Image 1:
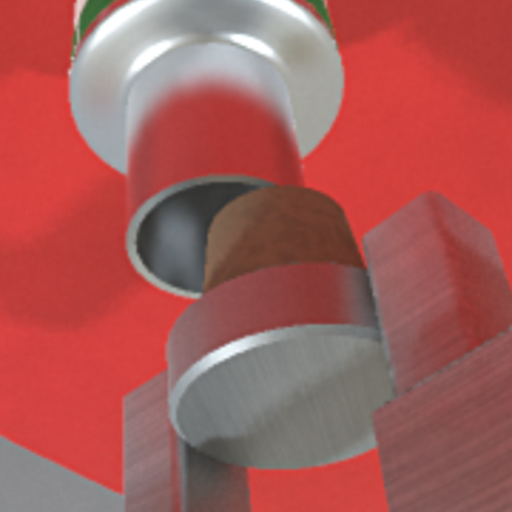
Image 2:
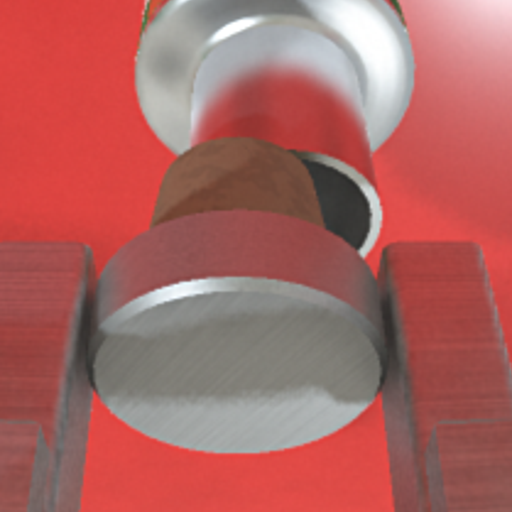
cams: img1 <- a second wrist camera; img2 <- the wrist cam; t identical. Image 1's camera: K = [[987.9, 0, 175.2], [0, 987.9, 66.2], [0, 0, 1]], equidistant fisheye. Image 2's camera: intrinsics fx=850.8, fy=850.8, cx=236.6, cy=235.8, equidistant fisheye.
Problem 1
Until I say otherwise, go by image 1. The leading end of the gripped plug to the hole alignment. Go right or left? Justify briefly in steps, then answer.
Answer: Leading end at (278, 235), hole at (220, 241)
Gap along the axis ≈ 0.2 mm
Pushed straight in, it lands at (278, 234)
Its miss has a component of 58.6 px right
Scale that way ≈ 6.55 px/mm
Offset = 58.6 / 6.55 = 8.9 mm
=> left
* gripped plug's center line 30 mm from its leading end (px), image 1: (301, 400)
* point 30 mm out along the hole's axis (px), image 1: (234, 407)
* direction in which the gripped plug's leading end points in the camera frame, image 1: [-0.03, -0.61, 0.79]
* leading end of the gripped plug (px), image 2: (237, 196)
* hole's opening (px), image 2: (283, 225)
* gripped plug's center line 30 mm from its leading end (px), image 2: (237, 373)
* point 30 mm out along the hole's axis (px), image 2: (292, 399)
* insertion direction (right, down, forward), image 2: [0.00, -0.72, 0.69]
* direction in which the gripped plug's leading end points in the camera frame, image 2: [0.00, -0.72, 0.69]
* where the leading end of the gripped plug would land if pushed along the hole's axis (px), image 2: (237, 195)
